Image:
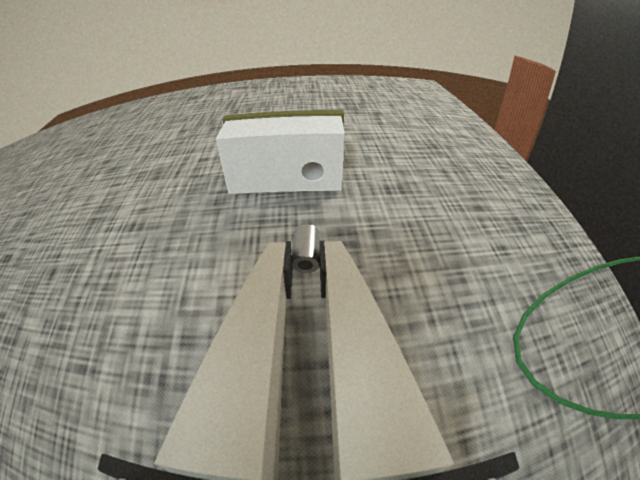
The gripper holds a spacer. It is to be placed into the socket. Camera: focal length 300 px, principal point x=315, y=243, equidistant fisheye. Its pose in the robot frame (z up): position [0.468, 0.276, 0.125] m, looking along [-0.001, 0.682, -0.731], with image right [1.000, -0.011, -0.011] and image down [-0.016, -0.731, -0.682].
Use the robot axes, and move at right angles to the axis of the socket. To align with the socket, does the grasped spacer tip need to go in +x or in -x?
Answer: +x
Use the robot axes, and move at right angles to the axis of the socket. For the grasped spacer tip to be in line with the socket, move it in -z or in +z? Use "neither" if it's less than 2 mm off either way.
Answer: -z
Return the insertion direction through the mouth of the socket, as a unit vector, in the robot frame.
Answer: [0.00, 1.00, 0.00]
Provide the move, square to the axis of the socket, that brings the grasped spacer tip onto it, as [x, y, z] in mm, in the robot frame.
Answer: [2.8, 0.0, -2.6]
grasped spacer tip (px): x=307, y=233
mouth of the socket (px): x=312, y=171
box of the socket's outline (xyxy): [301, 162, 323, 180]
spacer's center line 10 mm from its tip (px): x=306, y=249
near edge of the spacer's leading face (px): x=307, y=224
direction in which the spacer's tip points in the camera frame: [0.02, -0.74, 0.67]
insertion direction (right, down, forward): [-0.01, -0.73, 0.68]
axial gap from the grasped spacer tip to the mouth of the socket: 58.8 mm
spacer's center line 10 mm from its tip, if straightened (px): x=306, y=249
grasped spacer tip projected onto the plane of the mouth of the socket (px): x=308, y=168
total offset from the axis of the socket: 3.8 mm
